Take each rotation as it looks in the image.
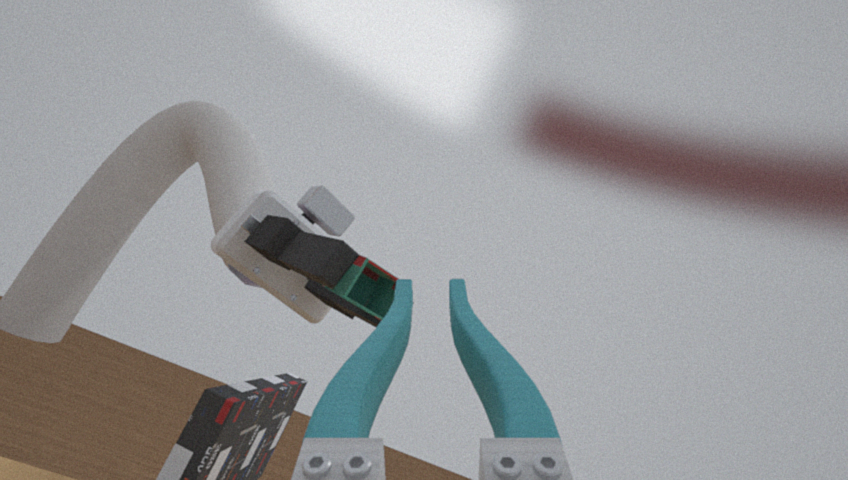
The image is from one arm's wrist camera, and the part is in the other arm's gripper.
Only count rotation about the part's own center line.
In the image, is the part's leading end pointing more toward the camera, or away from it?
toward
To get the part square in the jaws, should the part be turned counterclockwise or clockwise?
clockwise
